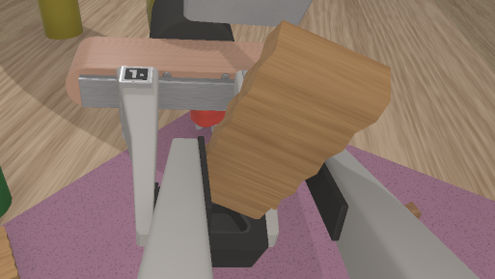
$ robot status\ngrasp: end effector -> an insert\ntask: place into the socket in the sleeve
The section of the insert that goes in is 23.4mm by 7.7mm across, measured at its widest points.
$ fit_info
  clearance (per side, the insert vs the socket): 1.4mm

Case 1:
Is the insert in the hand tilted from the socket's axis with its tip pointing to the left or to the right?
Left
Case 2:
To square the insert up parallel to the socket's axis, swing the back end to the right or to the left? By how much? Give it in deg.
Left, 10°
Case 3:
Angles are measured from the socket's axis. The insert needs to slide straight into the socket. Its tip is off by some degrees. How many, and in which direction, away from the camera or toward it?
7 degrees, toward the camera.
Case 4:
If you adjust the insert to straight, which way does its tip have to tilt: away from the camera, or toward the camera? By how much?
Away from the camera, 7 degrees
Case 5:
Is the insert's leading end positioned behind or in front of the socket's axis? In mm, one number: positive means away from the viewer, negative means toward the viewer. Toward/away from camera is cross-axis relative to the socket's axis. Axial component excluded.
-3.6
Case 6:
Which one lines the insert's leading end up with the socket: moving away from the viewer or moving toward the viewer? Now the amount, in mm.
Away, 3.6 mm
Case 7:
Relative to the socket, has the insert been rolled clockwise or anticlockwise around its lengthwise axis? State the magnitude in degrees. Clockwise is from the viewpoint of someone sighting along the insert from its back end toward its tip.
Clockwise, 18°
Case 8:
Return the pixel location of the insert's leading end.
(224, 195)
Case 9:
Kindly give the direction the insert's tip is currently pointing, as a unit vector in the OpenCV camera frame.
[-0.27, 0.51, 0.81]
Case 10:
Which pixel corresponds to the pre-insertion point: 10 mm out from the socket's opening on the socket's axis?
(214, 206)
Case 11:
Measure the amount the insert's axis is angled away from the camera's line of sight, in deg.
32°
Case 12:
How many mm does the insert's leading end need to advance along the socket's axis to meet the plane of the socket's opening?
30.2 mm
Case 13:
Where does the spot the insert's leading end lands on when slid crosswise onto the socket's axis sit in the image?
(222, 182)
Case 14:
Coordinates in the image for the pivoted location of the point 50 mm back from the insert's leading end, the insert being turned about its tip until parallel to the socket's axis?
(260, 95)
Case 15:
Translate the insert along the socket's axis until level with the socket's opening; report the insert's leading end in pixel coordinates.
(213, 227)
